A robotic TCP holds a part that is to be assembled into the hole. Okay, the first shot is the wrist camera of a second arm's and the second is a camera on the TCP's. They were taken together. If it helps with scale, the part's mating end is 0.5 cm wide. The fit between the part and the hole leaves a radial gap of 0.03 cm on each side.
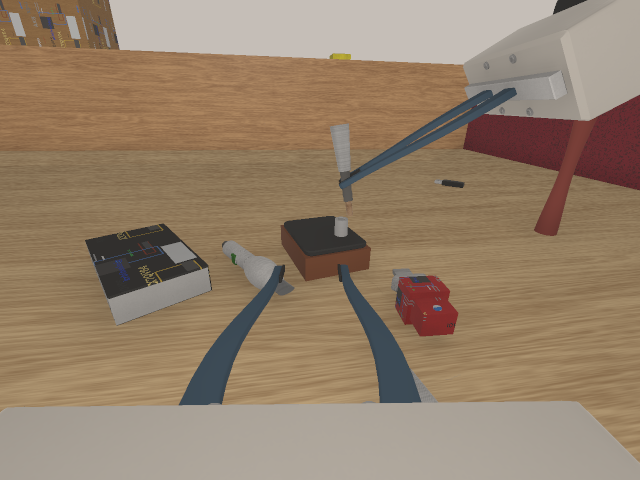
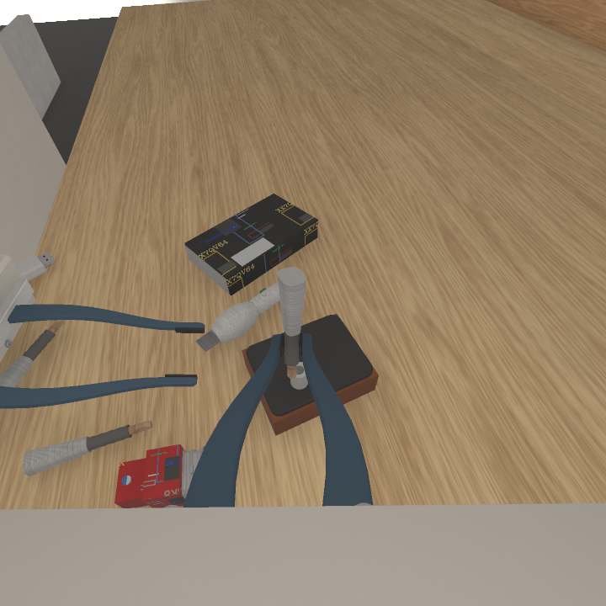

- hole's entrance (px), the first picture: (341, 218)
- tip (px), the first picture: (350, 215)
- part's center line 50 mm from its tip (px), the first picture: (342, 149)
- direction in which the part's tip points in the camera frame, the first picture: [0.15, 0.92, 0.37]
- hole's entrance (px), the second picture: (298, 369)
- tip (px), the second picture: (291, 376)
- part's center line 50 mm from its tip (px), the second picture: (291, 306)
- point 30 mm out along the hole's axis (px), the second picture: (297, 339)
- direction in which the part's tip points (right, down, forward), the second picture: [-0.02, 0.77, 0.64]
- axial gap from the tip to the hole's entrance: 0.0042 m
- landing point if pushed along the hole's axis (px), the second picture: (292, 380)
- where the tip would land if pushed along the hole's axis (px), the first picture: (349, 220)

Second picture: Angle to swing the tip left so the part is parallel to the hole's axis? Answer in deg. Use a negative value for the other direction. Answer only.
-3

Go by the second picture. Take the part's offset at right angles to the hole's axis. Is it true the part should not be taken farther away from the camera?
No

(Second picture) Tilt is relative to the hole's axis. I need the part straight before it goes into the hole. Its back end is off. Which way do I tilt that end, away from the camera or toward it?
Toward the camera.
